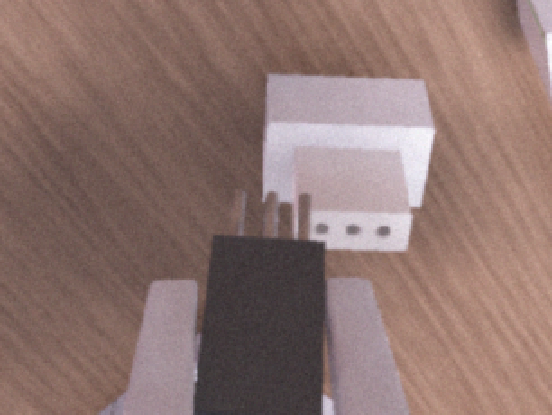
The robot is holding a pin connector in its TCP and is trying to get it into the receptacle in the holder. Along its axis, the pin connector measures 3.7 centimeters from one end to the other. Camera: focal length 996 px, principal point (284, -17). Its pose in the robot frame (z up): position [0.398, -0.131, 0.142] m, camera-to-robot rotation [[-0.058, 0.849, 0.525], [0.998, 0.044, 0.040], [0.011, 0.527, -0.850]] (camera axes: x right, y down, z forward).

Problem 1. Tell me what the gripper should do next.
Swing the pin connector's back end 3 deg to the right and 6 deg nearer to the camera, pivoting on its tip. Shift the pin connector 12.4 mm to the right and 10.7 mm further from the camera. Then guide it straight in.
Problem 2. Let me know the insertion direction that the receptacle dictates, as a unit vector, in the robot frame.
[0.00, 0.00, -1.00]
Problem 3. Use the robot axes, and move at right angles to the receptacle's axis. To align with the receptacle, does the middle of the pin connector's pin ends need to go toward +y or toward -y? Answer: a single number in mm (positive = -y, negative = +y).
-13.5
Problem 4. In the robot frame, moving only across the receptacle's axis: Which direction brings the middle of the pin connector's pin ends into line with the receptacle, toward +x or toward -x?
+x
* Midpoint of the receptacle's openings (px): (352, 231)
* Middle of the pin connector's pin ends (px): (272, 195)
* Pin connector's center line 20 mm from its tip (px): (264, 308)
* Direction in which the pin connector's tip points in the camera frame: [0.04, -0.62, 0.79]
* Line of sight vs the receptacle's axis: 46 deg
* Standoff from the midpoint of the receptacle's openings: 2.2 mm
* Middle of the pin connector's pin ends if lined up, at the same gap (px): (353, 241)
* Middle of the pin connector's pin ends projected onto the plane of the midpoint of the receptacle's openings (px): (272, 185)
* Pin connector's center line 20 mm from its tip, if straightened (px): (272, 298)
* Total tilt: 7 deg
